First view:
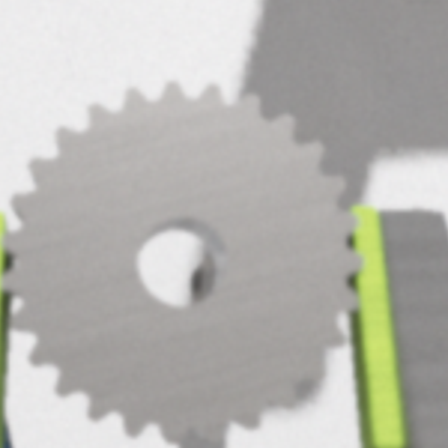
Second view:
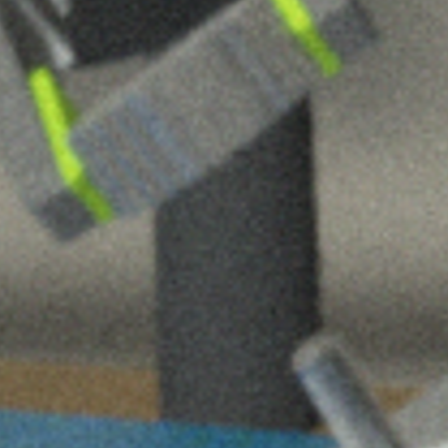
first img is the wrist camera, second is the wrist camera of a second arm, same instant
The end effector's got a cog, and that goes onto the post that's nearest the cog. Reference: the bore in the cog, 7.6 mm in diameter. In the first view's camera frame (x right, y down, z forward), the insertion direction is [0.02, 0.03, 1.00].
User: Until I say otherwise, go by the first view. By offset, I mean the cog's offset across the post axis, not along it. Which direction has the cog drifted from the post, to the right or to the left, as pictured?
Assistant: It has drifted to the left.
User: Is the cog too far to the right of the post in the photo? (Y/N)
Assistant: N
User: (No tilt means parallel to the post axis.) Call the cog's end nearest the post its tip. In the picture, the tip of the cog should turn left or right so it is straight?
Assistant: right
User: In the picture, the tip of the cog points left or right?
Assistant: left
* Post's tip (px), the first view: [219, 285]
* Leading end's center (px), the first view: [175, 271]
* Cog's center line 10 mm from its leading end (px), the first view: [181, 263]
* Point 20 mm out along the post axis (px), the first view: [219, 278]
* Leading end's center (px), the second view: [222, 143]
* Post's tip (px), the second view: [310, 343]
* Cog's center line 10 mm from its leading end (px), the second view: [174, 79]
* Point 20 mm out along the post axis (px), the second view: [225, 209]
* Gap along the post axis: 27.3 mm
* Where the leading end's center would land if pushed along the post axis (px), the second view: [339, 326]
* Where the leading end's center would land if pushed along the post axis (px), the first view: [182, 281]
